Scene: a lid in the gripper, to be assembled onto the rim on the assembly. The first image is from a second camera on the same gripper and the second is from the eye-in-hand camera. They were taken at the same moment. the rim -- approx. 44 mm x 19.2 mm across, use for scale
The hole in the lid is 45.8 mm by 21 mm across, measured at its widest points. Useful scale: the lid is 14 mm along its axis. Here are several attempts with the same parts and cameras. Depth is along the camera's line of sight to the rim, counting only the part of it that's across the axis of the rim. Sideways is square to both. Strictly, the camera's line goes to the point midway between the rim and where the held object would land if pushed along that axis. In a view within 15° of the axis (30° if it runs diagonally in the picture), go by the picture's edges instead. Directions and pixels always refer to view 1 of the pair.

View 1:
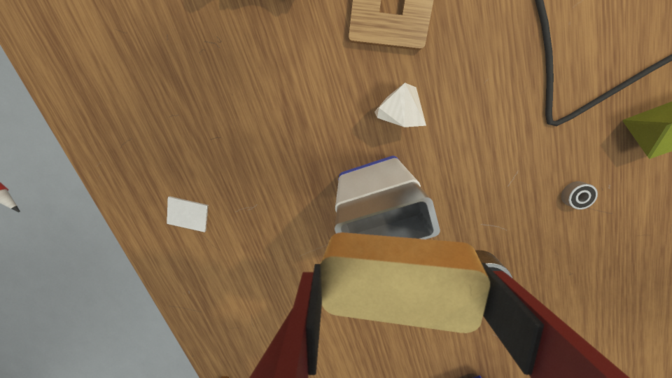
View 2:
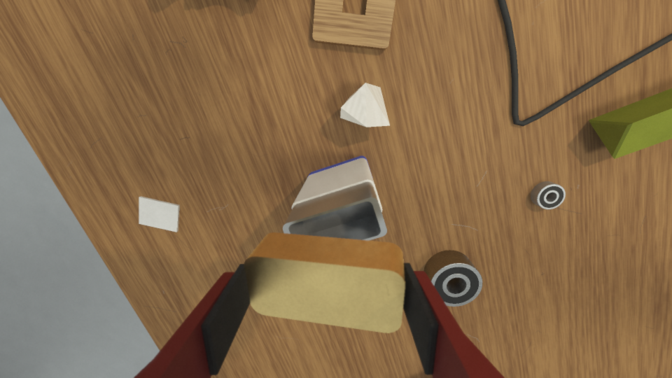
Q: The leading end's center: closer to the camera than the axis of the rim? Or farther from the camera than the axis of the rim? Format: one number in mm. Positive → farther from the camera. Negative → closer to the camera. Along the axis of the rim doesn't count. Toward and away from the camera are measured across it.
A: 0.2
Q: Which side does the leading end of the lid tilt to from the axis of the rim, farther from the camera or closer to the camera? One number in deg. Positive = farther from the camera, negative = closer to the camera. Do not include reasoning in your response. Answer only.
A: -2
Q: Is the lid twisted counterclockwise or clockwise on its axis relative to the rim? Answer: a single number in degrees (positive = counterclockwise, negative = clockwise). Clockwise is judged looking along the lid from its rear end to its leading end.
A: -19
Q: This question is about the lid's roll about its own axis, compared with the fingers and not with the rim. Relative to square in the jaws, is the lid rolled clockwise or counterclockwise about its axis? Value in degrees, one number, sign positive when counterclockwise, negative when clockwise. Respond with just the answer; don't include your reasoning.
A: 1
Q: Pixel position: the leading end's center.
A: [397, 265]

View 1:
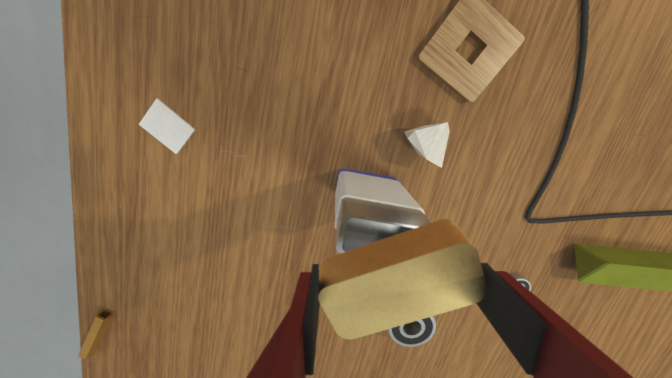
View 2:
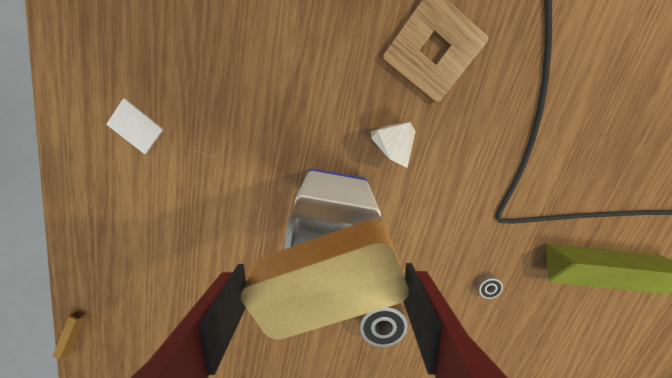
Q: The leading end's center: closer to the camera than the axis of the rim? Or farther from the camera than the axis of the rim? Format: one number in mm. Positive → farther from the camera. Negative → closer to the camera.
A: -5.4
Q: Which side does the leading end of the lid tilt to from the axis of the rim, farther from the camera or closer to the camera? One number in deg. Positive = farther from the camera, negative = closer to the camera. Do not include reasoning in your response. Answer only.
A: -6
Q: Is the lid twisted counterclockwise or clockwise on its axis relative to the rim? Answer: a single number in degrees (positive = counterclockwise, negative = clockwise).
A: 33
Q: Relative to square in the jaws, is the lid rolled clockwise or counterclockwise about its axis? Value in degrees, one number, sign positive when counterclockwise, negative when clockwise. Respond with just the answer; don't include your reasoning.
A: 21
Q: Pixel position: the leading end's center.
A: [392, 265]

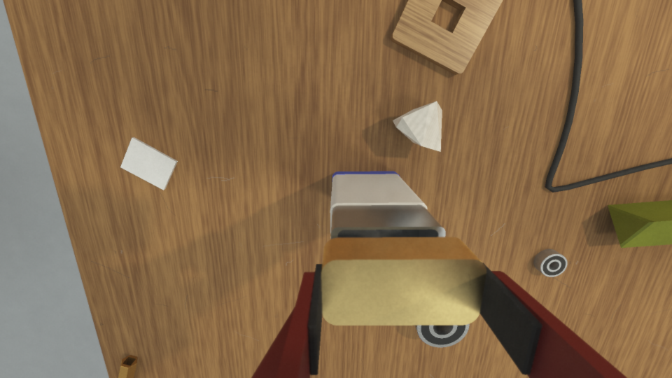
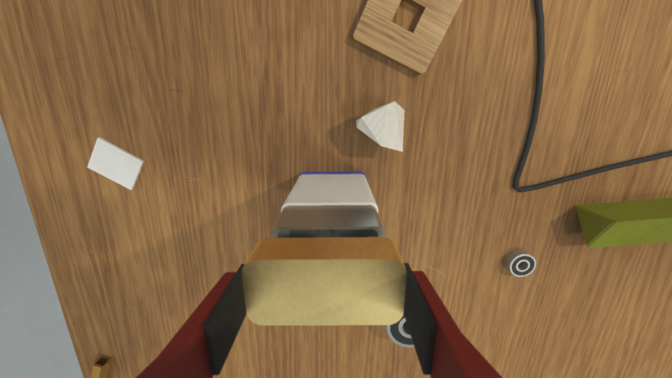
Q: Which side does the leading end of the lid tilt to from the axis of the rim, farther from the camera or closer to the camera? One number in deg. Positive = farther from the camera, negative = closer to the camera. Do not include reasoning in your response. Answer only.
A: 0
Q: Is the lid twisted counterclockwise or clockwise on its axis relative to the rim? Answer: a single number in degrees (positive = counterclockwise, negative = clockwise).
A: 0
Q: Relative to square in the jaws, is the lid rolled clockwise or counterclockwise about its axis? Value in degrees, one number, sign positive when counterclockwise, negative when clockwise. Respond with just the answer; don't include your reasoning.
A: 0
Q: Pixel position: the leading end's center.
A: [393, 267]

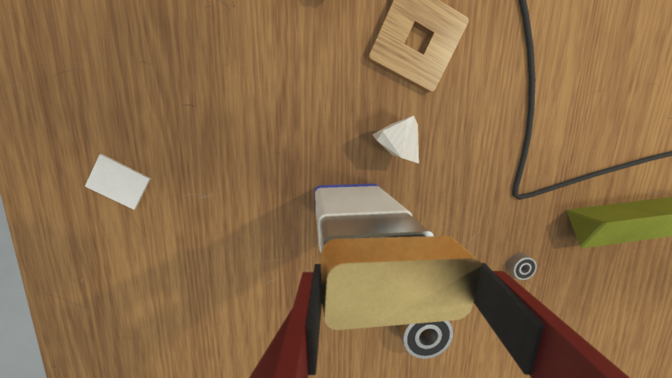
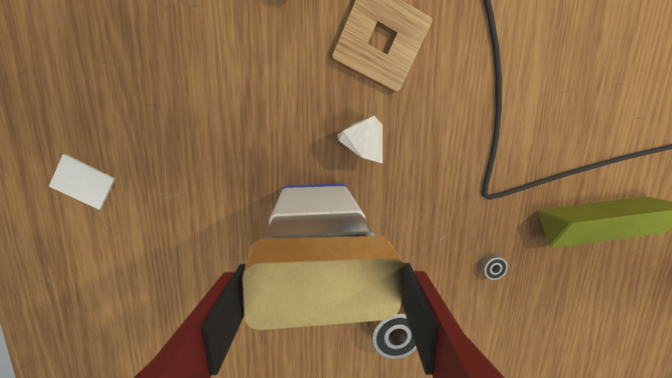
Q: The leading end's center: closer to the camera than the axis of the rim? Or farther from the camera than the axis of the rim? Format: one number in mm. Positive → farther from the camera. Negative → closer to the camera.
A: -2.4
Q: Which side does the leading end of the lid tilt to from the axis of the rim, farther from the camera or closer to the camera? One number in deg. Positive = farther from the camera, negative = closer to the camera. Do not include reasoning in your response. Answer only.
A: -7
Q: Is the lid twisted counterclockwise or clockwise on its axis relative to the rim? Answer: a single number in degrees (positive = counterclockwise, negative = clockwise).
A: -4
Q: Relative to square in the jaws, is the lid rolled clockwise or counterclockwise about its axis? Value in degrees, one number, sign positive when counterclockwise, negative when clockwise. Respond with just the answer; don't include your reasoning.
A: -4
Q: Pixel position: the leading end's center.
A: [388, 266]

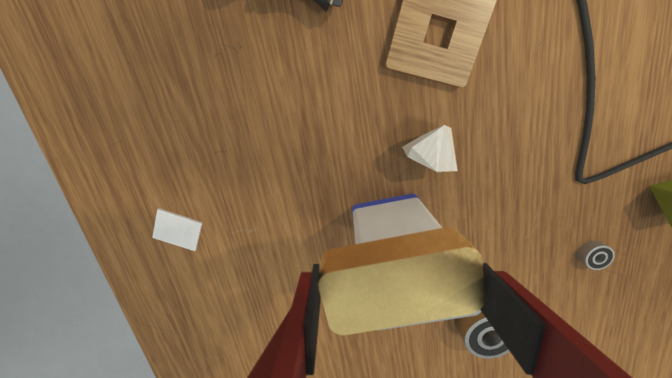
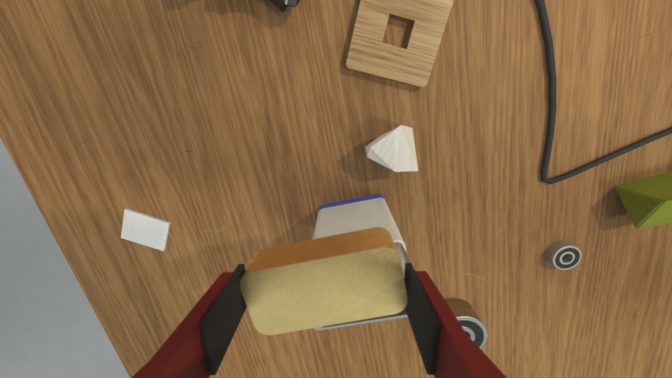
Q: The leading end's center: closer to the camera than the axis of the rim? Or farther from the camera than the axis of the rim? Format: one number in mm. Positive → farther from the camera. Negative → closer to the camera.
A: -23.2
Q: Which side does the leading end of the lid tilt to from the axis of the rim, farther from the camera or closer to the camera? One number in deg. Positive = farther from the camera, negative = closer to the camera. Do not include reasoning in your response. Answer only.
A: 1
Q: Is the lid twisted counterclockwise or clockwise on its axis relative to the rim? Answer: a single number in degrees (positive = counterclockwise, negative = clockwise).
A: 0
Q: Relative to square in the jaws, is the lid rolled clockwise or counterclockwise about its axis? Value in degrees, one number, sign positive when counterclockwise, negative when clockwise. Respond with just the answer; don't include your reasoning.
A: 11
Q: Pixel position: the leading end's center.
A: [392, 267]
